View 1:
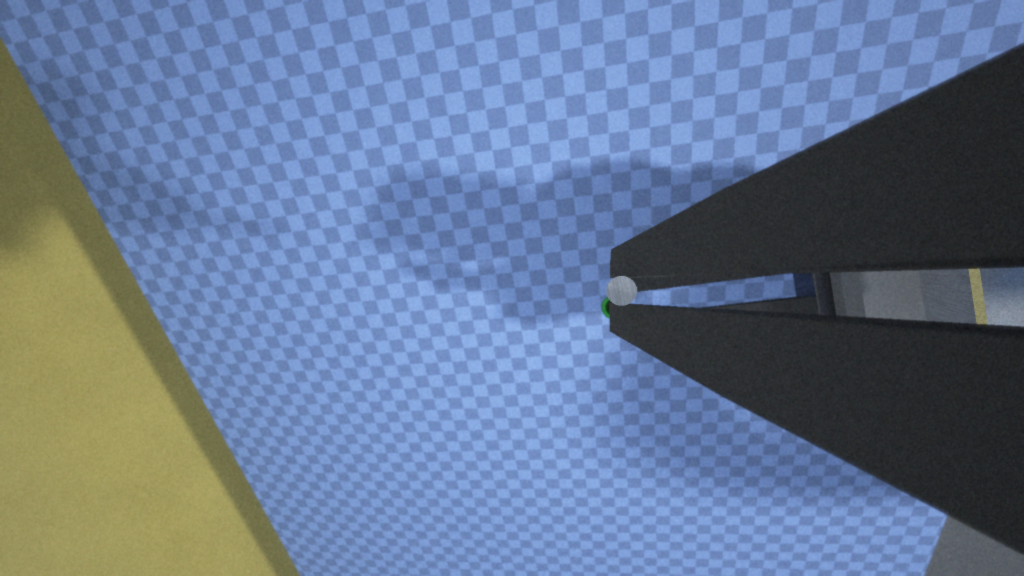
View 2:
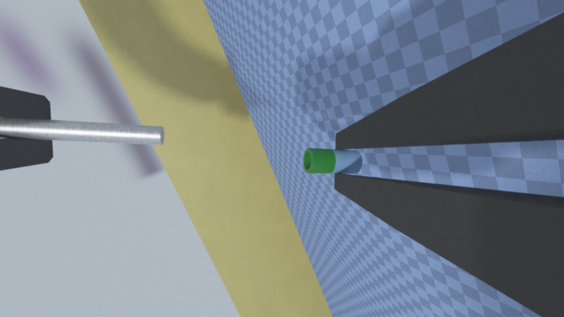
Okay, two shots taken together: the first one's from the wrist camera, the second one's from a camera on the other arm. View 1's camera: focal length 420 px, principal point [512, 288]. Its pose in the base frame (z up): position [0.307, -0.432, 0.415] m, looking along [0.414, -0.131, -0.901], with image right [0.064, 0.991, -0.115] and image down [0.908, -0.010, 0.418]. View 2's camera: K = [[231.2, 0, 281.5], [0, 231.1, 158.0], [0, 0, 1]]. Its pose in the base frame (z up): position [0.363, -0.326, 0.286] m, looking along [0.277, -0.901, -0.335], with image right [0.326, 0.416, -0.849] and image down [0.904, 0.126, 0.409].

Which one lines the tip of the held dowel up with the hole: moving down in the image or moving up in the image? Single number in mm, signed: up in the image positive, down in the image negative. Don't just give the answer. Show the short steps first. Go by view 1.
Leading end at [627, 290], hole at [613, 307]
Gap along the axis ≈ 55.6 mm
Pushed straight in, it lands at [630, 289]
Its miss has a component of 17.6 px up in the image
Scale that way ≈ 2.24 px/mm
Offset = 17.6 / 2.24 = 7.9 mm
Answer: -7.9
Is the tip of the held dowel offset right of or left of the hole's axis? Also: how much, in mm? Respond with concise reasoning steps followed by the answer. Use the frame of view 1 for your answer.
Leading end at [627, 290], hole at [613, 307]
Gap along the axis ≈ 55.6 mm
Pushed straight in, it lands at [630, 289]
Its miss has a component of 16.5 px right
Scale that way ≈ 2.32 px/mm
Offset = 16.5 / 2.32 = 7.1 mm
Answer: 7.1 mm right
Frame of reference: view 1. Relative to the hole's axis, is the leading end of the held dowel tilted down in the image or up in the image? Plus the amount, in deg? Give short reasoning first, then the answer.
Leading end at [627, 290]
30 mm back along its center line: [624, 290]
If it were straight, that would be at [624, 290]
The difference has a component of 0.0 px up in the image
At about 4.03 px/mm, that's 0.0 / 4.03 = 0.0 mm
Its back end leans asin(0.0 / 30) = 0° that way
Answer: 0°
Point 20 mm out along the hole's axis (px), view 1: [610, 309]
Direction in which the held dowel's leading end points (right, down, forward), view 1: [0.29, 0.00, 0.96]
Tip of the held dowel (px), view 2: [162, 135]
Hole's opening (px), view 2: [307, 160]
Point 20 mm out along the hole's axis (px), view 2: [261, 159]
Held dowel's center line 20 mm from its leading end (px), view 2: [91, 132]
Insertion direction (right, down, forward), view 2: [0.96, 0.03, 0.27]
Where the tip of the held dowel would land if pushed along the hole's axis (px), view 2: [315, 143]
